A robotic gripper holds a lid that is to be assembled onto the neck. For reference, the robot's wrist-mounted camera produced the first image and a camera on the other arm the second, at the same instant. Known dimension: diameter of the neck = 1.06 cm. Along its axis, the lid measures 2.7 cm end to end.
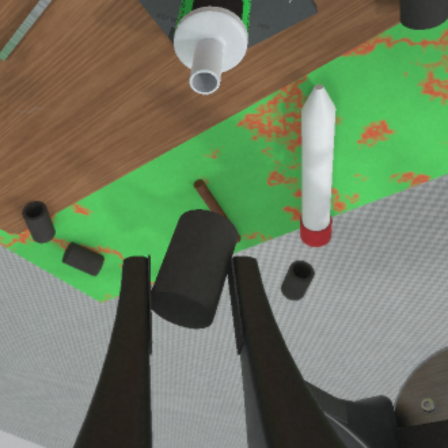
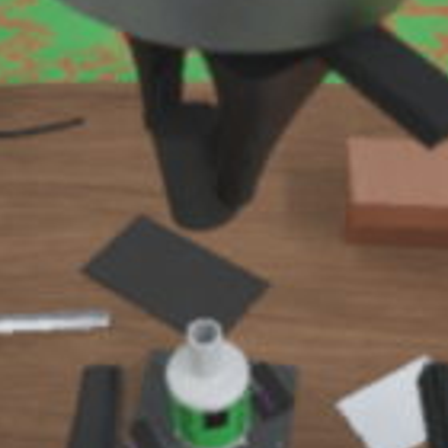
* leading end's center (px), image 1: (208, 228)
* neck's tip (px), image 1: (204, 82)
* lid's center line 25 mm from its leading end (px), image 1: (182, 305)
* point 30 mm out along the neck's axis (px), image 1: (195, 143)
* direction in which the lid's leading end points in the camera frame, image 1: [0.34, -0.75, 0.57]
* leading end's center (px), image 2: (205, 210)
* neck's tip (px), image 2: (204, 333)
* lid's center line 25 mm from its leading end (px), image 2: (187, 126)
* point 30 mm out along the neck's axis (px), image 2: (199, 271)
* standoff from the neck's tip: 60.6 mm
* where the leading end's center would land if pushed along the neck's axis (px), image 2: (214, 349)
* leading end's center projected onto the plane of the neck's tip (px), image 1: (223, 88)

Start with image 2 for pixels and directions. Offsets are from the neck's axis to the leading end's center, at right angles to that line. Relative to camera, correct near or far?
Far

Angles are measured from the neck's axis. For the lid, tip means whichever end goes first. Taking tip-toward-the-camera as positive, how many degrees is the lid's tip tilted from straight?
7.8 degrees

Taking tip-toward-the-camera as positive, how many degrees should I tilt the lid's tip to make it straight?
-7.8 degrees

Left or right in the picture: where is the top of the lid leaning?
Left
